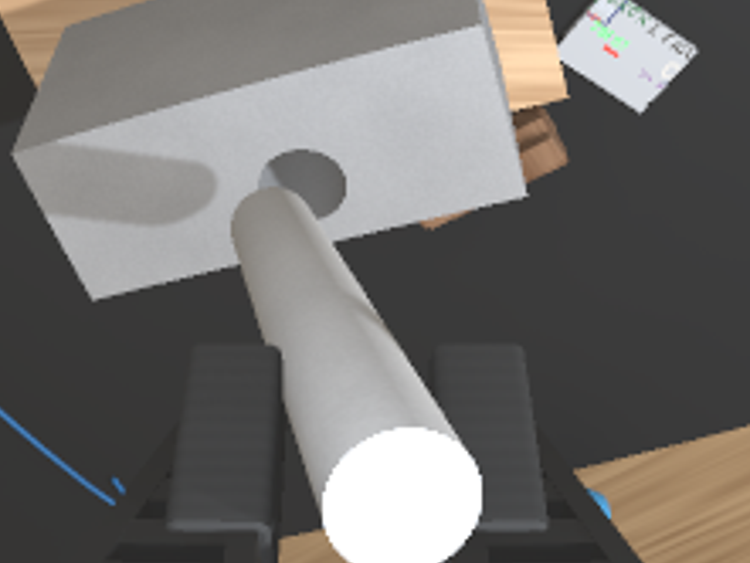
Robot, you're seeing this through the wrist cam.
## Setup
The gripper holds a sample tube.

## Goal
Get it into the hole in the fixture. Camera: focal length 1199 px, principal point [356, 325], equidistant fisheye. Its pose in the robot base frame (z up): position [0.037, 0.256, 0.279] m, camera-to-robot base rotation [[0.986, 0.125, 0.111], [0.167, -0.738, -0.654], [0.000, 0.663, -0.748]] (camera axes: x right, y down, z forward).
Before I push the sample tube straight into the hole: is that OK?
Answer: Not yet. Tilt the sample tube's back end 7.6° left and 24.6° away from the camera, pivoting on its tip. Move the sample tube 4.8 mm right and 1.6 mm away from the camera. Then guide it straight in.

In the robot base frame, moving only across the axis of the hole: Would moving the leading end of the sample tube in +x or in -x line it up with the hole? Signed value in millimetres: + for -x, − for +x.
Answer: -4.9

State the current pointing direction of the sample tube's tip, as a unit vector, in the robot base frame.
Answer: [-0.10, -0.42, -0.90]

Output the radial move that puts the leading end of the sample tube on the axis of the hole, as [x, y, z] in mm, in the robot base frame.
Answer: [4.9, -1.3, 0.0]

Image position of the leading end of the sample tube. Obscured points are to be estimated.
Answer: [271, 226]

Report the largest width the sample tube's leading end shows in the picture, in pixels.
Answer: 75 px

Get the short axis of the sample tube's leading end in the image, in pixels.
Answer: 72 px

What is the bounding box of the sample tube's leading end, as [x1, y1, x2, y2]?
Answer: [234, 189, 308, 262]

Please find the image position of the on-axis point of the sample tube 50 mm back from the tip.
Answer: [313, 314]

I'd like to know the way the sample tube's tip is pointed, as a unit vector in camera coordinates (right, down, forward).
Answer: [-0.17, -0.30, 0.94]

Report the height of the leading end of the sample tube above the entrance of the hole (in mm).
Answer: 14.5 mm

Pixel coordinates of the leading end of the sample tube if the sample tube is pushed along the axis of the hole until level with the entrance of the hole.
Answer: [276, 176]
